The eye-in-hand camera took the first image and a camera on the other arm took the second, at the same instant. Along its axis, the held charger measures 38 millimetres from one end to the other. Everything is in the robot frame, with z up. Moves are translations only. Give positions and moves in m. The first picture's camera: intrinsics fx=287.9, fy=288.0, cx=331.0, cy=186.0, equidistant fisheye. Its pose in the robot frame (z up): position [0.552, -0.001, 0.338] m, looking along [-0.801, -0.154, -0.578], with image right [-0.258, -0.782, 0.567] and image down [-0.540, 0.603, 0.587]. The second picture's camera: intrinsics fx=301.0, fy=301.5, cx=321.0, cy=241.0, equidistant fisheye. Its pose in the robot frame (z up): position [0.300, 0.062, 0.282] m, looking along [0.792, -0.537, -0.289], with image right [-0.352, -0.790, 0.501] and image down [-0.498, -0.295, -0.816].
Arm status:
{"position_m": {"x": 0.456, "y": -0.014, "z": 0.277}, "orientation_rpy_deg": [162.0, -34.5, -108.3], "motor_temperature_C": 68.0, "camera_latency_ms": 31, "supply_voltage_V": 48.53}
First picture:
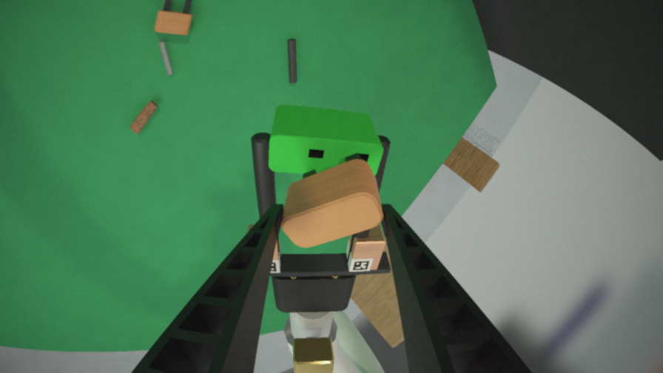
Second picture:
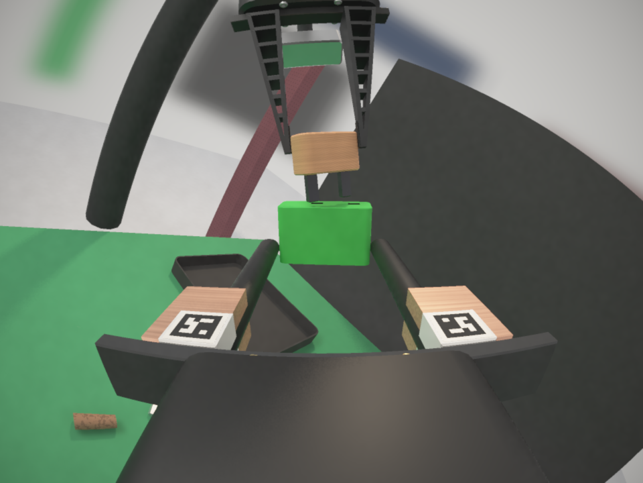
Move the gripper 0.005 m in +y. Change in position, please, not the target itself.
{"x": 0.000, "y": 0.005, "z": 0.000}
